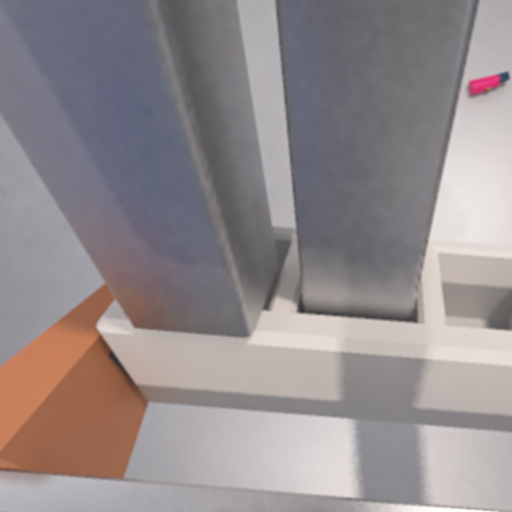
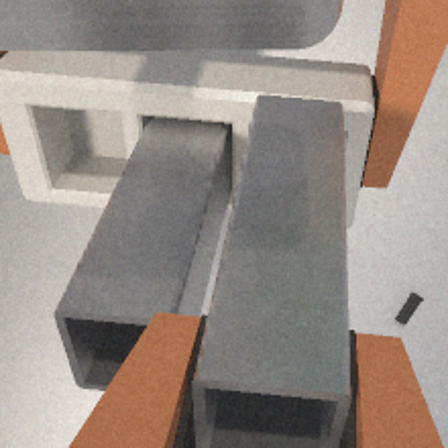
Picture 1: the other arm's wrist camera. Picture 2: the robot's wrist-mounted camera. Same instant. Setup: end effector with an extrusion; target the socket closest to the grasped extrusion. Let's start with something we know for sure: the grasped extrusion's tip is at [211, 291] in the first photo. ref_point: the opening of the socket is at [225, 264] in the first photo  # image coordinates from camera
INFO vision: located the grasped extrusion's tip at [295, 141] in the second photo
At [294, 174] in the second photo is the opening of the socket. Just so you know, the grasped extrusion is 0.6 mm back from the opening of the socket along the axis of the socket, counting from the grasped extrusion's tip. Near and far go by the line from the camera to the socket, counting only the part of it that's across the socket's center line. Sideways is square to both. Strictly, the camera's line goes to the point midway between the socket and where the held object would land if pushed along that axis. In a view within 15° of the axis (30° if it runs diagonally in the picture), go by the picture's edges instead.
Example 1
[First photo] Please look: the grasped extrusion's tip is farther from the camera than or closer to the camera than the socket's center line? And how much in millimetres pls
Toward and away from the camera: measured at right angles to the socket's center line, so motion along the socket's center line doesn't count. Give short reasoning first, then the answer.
The first photo: tip at [211, 291], socket at [225, 264]
The second photo: tip at [295, 141], socket at [294, 174]
Let g be the gap along the axis, d the offset away from the first photo's camera, and s the offset to the right in the first photo
s ≈ -3.7 mm
In the first photo it looks -4.1 mm out along the axis: 0.81 g + 0.59 d + 0.02 s = -4.1
In the second photo it looks -0.5 mm across the axis (right is positive): 0.48 d - 0.88 s = -0.5
Solving: g = 0.7 mm, d = -7.8 mm
=> 7.8 mm closer

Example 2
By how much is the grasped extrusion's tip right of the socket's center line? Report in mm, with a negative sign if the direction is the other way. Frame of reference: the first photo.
-3.7

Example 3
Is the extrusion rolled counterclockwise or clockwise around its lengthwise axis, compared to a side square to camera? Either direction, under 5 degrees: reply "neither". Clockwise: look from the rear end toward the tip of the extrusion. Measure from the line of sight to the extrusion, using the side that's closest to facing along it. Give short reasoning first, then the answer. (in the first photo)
Across its tip, its midline runs from [156, 286] to [267, 295]
Square to the camera, that would run from [151, 307] to [266, 276]
So it's rolled about 31° clockwise
=> clockwise
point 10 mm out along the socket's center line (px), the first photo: [213, 218]
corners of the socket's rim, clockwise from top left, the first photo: [191, 228], [291, 237], [267, 307], [143, 297]
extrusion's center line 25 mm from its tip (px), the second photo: [290, 196]
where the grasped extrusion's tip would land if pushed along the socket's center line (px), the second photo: [295, 140]
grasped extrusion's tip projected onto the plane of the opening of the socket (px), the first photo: [212, 293]
